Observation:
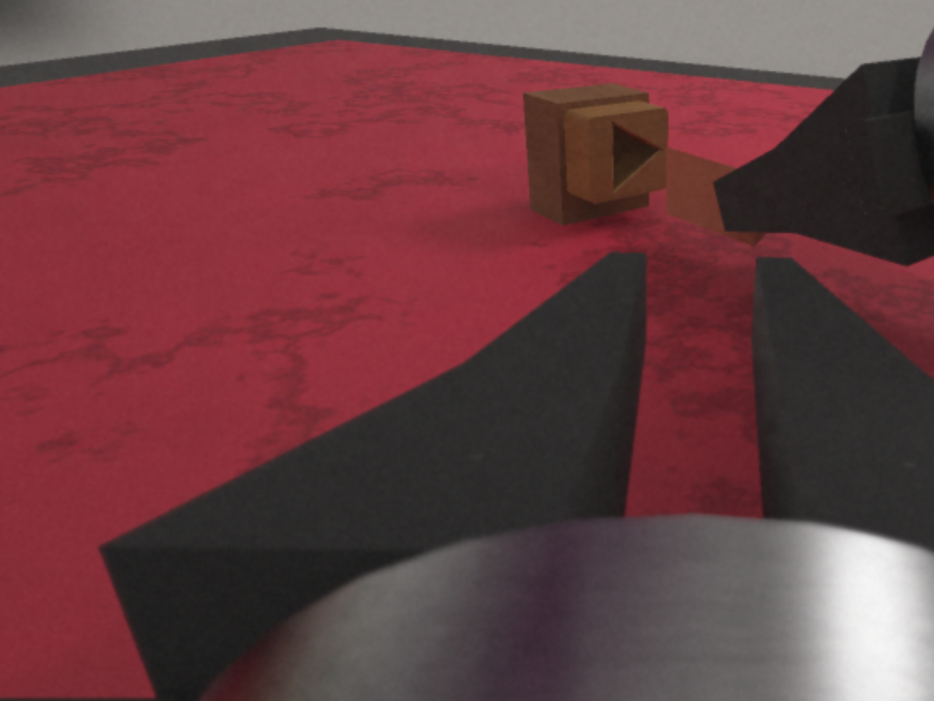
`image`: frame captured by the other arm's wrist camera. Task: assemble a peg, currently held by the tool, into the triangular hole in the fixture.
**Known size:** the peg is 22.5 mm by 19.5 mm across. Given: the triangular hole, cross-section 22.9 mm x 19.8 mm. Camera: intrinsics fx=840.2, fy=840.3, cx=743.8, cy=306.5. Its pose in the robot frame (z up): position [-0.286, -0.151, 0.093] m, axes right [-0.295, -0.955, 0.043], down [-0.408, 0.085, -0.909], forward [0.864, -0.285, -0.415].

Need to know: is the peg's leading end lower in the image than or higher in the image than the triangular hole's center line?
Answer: lower
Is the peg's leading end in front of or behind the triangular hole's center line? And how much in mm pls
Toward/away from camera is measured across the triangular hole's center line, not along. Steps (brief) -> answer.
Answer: Tip at (680, 177), triangular hole at (630, 155)
Gap along the axis ≈ 22.2 mm
Pushed straight in, it lands at (640, 163)
Its miss has a component of 12.3 px away from the viewer
Scale that way ≈ 2.27 px/mm
Offset = 12.3 / 2.27 = 5.4 mm
=> behind, 5.4 mm
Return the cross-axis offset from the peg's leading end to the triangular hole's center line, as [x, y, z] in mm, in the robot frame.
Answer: [-2.0, 4.0, 3.4]
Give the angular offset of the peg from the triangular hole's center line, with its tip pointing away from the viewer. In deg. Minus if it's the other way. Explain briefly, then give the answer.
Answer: If it were straight, the peg would be seen about 42° from end-on
It's seen about 44° from end-on
Its back end leans 44 - 42 = 2° away from the viewer, so its tip points toward the viewer
=> -2
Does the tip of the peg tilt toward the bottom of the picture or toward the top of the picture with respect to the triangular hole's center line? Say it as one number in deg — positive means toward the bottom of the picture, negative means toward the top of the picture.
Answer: 1
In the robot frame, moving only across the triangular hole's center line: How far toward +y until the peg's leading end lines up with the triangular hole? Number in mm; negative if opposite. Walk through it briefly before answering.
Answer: Move toward the bottom of the picture ≈ -1.3 mm, along [-0.18, 0.36, -0.91]
Move away from the viewer ≈ -5.4 mm, along [0.40, -0.82, -0.40]
y: -1.3 × 0.36 + -5.4 × -0.82 = 4.0 mm
=> 4.0
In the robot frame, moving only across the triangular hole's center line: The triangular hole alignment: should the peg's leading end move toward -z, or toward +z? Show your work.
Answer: Move toward the bottom of the picture ≈ -1.3 mm, along [-0.18, 0.36, -0.91]
Move away from the viewer ≈ -5.4 mm, along [0.40, -0.82, -0.40]
z: -1.3 × -0.91 + -5.4 × -0.4 = 3.3 mm
=> +z
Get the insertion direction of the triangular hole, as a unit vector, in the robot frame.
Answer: [0.90, 0.44, 0.00]
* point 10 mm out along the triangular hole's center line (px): (647, 161)
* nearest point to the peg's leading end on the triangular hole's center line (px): (670, 169)
